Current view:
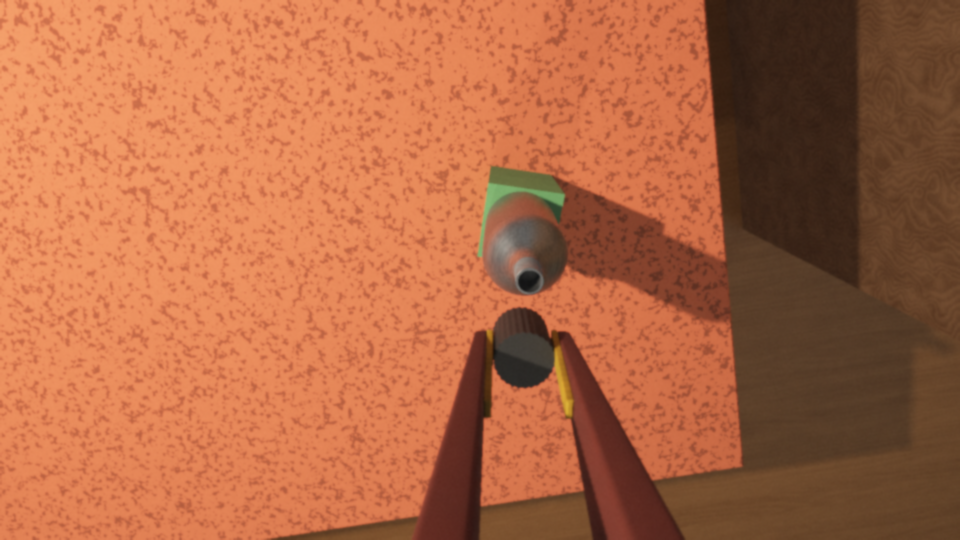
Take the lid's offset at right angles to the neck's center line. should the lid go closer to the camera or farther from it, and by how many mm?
farther from the camera, 8 mm
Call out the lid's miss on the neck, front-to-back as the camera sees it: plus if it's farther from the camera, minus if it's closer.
-8 mm
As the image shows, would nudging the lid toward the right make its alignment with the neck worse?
No
